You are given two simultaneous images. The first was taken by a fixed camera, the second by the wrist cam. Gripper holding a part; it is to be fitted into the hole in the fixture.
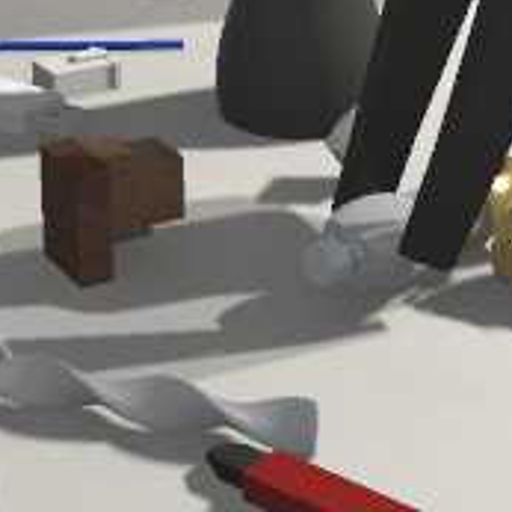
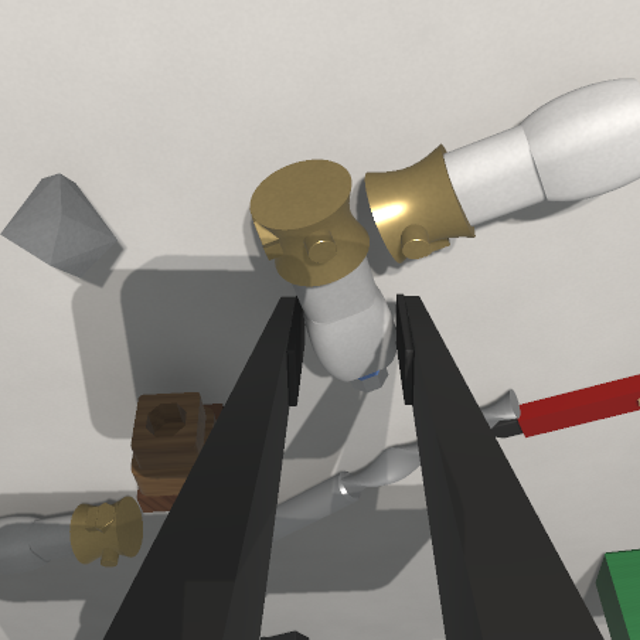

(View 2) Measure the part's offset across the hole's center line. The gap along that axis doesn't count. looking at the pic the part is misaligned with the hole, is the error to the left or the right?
to the right
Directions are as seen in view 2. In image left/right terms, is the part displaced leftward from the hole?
No
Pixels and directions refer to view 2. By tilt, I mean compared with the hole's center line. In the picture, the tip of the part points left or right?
right
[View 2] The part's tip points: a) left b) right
b
